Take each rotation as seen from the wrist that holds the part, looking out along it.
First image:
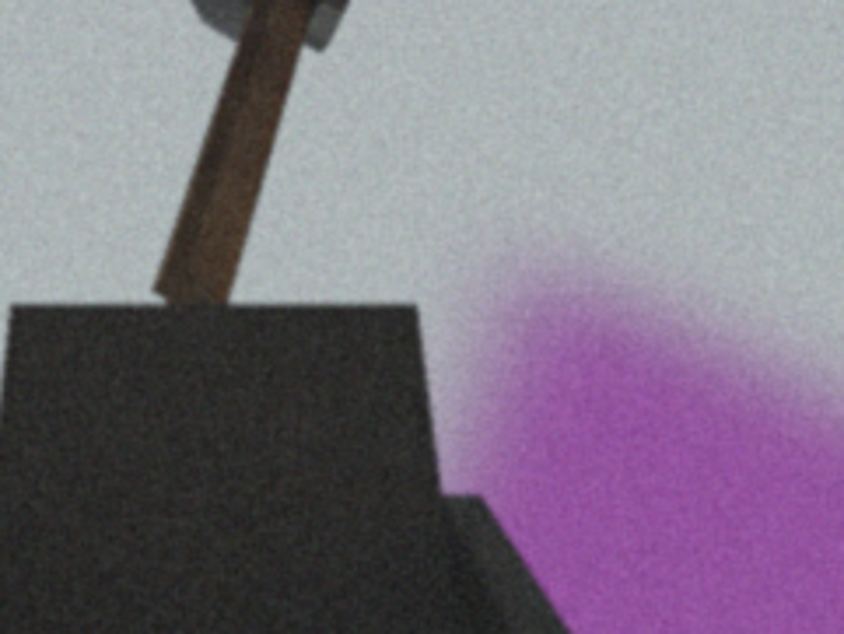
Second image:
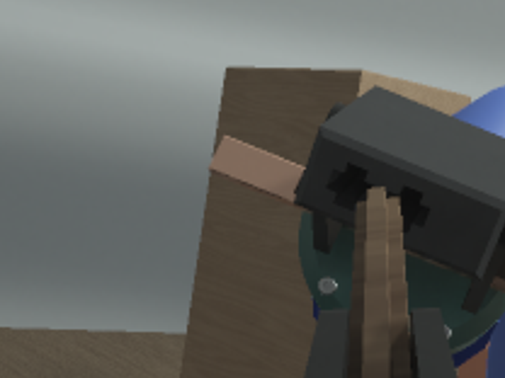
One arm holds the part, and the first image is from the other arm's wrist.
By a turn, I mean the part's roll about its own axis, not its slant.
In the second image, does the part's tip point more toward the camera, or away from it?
away
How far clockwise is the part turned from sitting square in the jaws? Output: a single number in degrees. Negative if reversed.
-7
